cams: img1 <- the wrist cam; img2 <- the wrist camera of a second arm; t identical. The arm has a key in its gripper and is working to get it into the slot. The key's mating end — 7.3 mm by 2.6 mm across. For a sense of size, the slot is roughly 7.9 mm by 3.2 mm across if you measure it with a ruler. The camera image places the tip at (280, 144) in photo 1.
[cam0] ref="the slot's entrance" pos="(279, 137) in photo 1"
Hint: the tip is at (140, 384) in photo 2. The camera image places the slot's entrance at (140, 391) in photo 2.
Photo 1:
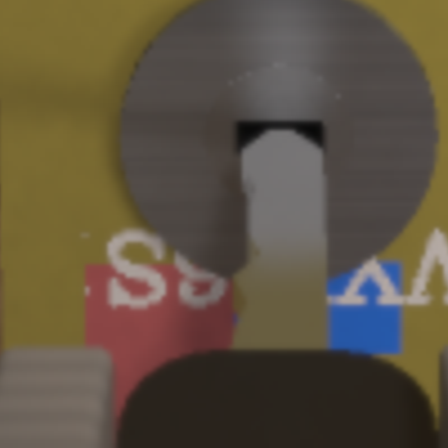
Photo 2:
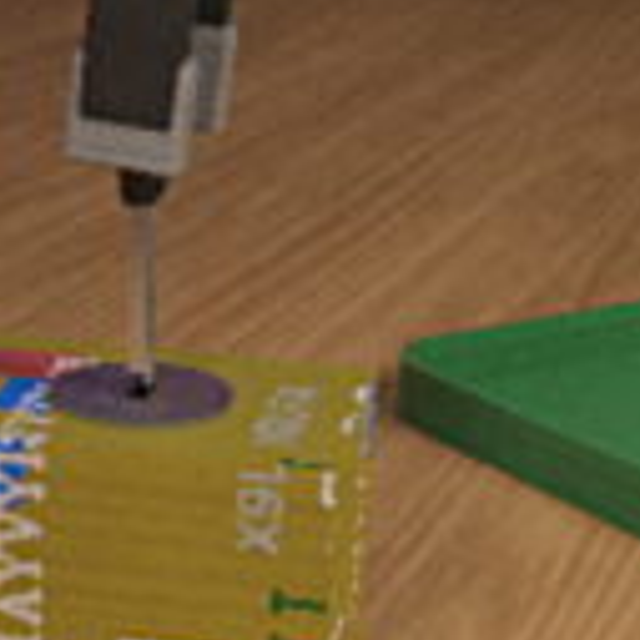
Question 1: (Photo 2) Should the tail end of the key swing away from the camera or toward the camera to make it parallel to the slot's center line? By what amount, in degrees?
toward, 1 degree
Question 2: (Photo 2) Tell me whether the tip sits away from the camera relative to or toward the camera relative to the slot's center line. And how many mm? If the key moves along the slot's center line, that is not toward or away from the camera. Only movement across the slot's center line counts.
0 mm
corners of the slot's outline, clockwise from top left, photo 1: (234, 120), (323, 119), (323, 154), (234, 155)
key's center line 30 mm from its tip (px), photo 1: (278, 389)
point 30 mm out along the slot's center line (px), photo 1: (281, 374)
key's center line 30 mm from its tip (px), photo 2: (146, 188)
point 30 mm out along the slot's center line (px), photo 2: (147, 196)
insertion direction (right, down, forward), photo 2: [-0.02, 0.95, 0.32]
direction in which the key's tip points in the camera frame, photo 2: [-0.02, 0.95, 0.31]
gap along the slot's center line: 1 mm
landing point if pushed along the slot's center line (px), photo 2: (140, 391)
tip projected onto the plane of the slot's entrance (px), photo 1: (280, 137)
